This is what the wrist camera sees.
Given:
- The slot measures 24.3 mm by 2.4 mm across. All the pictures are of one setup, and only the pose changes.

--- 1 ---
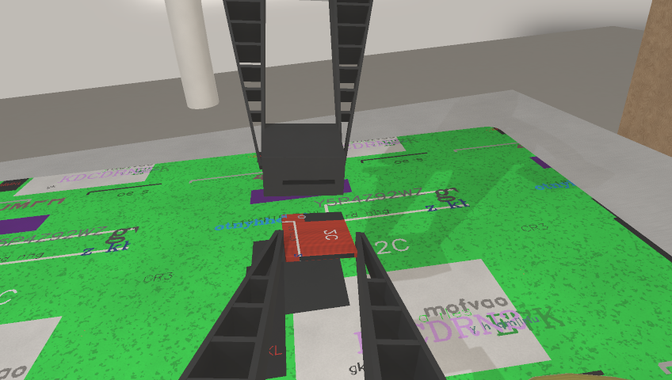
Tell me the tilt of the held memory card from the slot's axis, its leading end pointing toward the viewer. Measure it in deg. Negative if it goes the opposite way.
-9
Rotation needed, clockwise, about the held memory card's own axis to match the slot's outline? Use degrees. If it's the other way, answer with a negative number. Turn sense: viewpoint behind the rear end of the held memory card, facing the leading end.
0
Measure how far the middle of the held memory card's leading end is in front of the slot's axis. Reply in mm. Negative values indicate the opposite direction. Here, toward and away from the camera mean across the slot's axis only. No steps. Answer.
3
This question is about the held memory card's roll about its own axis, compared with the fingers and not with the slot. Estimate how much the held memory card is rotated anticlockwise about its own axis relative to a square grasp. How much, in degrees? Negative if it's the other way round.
1
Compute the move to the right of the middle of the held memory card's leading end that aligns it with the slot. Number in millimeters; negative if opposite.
0
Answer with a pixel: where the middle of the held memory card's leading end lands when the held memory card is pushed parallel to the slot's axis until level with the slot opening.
(307, 177)

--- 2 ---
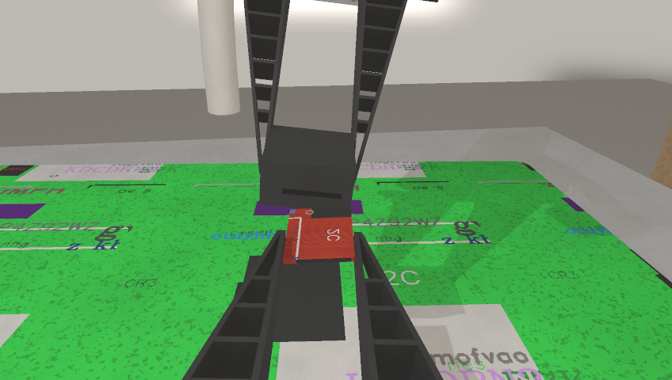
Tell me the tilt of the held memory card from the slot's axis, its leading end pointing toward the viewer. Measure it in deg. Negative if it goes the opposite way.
0
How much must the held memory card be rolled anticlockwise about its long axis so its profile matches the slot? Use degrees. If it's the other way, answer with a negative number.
-9
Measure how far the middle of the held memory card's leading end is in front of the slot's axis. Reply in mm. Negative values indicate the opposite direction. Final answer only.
-4
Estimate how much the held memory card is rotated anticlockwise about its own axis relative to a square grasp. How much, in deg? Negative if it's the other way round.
5
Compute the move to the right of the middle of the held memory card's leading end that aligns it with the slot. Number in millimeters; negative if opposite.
-4
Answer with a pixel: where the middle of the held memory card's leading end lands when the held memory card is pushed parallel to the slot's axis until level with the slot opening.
(320, 202)

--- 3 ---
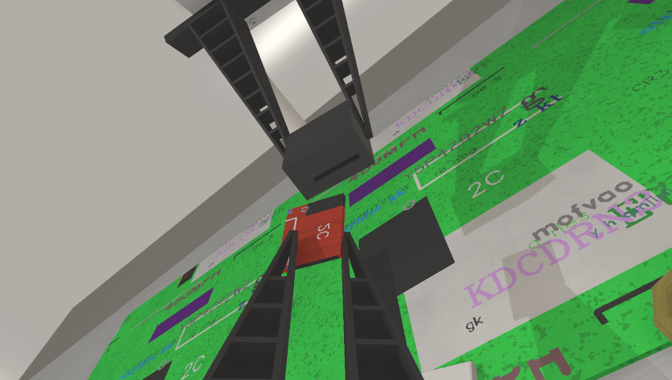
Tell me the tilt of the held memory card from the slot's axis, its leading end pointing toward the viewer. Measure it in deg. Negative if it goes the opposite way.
8
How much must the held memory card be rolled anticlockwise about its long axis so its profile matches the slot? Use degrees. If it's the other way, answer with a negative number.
8
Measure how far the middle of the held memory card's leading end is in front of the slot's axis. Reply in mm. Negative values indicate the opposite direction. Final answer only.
1
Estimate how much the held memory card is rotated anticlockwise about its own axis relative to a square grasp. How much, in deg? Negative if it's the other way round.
26
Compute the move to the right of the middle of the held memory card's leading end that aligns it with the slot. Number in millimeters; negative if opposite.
9
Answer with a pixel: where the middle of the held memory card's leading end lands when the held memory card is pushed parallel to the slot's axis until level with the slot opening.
(316, 166)
